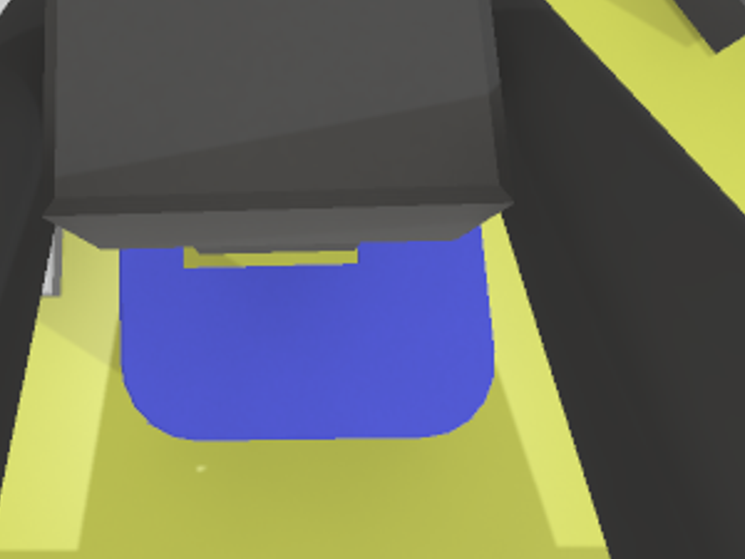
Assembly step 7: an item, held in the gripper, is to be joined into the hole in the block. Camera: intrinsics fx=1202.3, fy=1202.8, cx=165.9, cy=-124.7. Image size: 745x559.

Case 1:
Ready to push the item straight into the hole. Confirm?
Yes. It's lined up and straight, so guide it straight in.

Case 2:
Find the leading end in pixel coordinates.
(272, 173)

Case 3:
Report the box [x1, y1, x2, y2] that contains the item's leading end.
[195, 95, 354, 254]

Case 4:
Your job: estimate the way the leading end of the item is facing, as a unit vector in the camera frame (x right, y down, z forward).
[0.09, 0.37, 0.93]

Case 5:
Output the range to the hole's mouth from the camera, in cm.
17.4 cm

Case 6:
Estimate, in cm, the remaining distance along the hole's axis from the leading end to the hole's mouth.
Unclear from nearly end-on: about 0 to 1.2 cm. A look from the side would settle it.

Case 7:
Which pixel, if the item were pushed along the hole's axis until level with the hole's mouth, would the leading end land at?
(272, 175)

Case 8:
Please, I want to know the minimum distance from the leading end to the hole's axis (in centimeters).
0.1
